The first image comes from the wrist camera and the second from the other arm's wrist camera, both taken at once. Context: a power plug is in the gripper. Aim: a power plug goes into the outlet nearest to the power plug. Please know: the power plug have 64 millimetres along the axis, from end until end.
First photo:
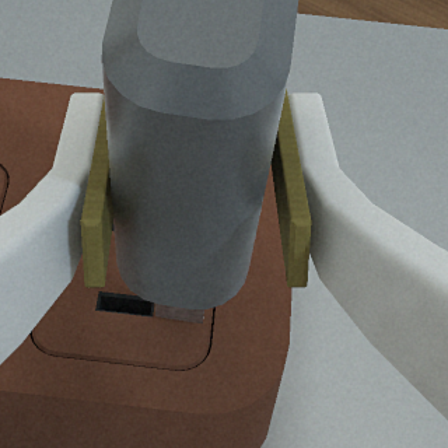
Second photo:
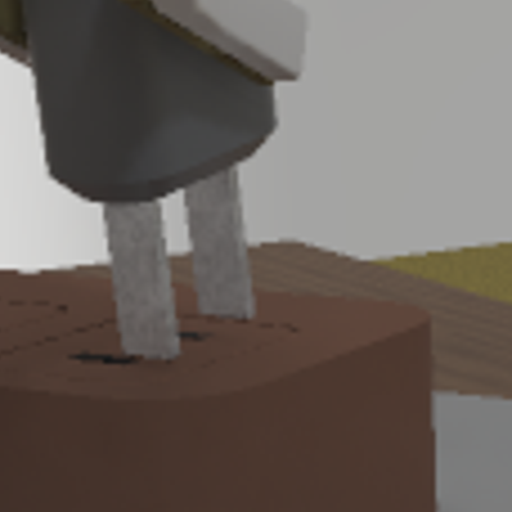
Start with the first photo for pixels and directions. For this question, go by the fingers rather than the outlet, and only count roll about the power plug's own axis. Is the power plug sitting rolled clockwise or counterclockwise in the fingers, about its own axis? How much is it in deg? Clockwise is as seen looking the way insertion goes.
8.5° clockwise
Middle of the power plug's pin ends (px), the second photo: [190, 336]
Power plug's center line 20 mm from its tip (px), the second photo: [166, 152]
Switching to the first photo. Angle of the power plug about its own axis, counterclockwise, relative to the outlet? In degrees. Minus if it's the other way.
-2.3
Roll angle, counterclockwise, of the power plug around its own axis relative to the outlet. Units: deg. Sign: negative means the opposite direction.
-2.3
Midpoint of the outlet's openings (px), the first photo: [132, 263]
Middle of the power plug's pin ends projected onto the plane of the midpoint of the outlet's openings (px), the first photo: [186, 279]
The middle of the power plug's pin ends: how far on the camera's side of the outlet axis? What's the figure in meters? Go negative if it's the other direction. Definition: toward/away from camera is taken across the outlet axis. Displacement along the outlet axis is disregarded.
0.0022
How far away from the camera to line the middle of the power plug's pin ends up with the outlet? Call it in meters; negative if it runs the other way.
0.0022
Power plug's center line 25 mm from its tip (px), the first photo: [193, 185]
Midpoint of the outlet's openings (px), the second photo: [141, 346]
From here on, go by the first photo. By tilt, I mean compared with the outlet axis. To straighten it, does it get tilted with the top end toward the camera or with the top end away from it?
Top away
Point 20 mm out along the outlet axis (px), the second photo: [131, 161]
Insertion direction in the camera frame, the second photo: [0.02, 0.99, 0.16]
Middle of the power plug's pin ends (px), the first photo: [187, 271]
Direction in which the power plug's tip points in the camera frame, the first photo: [-0.04, 0.54, 0.84]
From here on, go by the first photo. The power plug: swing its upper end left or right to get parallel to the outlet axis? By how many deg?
0.5° right
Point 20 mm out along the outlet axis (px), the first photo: [132, 178]
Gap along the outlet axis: 0.0020 m
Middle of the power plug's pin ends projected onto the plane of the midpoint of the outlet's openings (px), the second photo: [191, 355]
